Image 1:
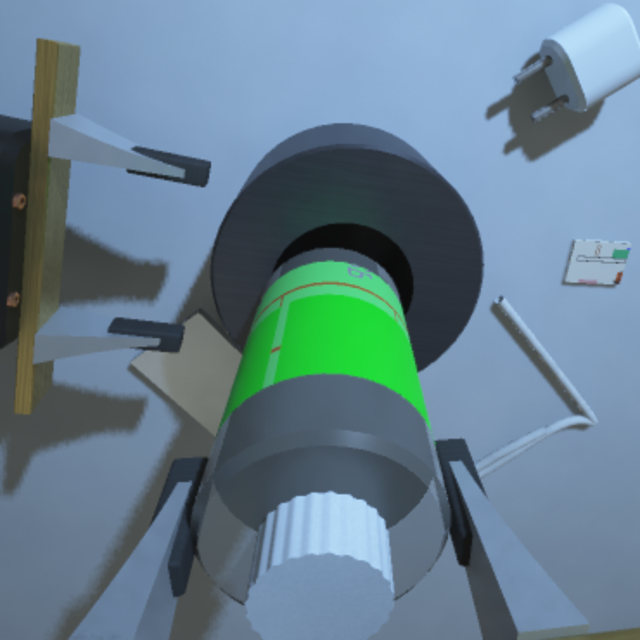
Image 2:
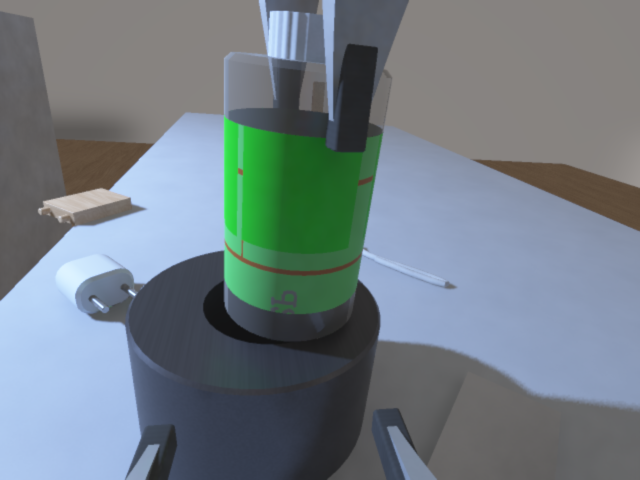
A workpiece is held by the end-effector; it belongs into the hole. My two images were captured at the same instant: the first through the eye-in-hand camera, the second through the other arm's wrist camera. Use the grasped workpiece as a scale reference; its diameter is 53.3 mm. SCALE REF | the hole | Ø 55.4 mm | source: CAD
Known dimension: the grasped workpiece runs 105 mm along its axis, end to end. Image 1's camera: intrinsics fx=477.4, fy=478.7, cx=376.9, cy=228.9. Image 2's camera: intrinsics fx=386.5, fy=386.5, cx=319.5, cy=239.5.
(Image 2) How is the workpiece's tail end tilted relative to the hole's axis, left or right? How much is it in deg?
0.9 deg right
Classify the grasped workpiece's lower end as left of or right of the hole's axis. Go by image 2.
right
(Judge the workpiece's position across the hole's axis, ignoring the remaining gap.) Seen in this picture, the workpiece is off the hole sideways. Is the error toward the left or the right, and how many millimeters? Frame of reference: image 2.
Toward the right, 8.2 mm
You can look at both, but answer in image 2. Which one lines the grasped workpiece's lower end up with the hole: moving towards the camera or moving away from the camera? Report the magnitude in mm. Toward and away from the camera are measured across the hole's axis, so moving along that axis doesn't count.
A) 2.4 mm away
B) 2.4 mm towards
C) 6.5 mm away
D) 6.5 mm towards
A
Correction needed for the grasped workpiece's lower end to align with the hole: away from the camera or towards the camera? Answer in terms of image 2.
away
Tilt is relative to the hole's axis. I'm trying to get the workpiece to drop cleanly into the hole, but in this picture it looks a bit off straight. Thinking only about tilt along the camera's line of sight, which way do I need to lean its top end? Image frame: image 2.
Away from the camera
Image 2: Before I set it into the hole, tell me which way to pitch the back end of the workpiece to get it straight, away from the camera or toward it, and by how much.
Away from the camera by 1.8°
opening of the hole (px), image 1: [342, 290]
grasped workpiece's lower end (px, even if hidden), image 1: [331, 310]
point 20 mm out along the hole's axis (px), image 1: [345, 317]
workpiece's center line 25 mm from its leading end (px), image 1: [329, 347]
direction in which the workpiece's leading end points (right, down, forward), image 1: [-0.07, -0.34, 0.94]
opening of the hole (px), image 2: [270, 302]
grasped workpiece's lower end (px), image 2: [289, 302]
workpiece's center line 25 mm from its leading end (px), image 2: [293, 250]
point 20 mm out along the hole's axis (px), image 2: [271, 260]
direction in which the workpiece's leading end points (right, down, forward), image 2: [-0.11, 0.90, 0.43]
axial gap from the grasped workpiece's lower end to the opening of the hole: 1.9 mm
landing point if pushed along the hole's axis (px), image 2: [289, 306]
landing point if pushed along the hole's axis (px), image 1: [331, 307]
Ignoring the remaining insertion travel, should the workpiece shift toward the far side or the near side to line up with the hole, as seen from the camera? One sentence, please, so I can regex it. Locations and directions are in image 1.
It should shift toward the near side.
